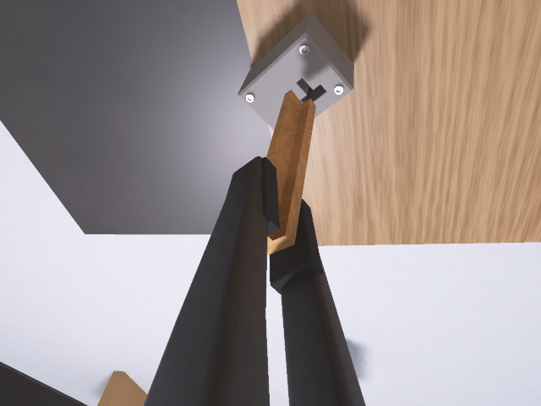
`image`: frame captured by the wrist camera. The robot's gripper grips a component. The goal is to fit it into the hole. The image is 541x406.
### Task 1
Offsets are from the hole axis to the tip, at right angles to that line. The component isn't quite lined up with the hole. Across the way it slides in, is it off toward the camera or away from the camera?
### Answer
toward

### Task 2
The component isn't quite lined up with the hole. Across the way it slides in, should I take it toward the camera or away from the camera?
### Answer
away

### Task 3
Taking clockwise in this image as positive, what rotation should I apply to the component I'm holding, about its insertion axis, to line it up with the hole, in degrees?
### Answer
-6°

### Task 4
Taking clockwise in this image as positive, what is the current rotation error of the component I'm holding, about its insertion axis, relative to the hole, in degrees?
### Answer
+6°

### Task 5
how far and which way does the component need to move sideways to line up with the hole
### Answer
4 mm right
